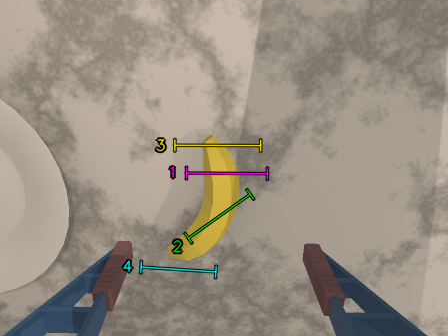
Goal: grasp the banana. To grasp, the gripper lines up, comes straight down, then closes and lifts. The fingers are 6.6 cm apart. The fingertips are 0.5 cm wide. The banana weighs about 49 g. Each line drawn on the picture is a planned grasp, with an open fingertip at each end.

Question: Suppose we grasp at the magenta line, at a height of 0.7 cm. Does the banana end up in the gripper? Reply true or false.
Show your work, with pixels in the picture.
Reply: Open fingertips: (186, 173) and (267, 173)
Way in: clear.
The fingers overlap it by 1.7 cm from their tips.
Width at the pads: 2.7 cm
Once gripped, the pads press on it head-on.
Weight: about 49 g
Center of mass: (210, 210), 3.2 cm horizontally from the middle of where it's gripped
The pads can hold that.
Answer: true
